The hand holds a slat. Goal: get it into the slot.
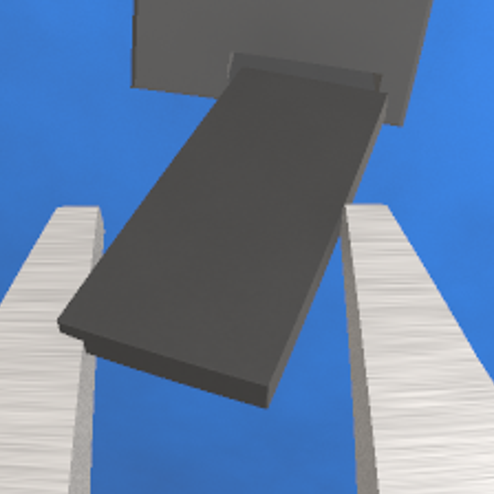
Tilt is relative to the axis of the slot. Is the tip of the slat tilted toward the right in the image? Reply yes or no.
yes
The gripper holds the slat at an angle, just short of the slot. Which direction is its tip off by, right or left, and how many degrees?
Right, 14 degrees
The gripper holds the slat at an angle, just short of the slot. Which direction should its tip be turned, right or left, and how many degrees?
Left, 14 degrees
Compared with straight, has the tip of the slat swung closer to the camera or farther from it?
closer
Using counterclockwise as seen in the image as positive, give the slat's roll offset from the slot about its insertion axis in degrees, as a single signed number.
6
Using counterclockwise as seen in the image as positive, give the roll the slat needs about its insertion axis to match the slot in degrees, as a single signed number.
-6
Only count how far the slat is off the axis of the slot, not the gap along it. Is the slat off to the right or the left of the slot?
It's off to the right.
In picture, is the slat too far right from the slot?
Yes
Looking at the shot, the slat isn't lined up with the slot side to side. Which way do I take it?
Left
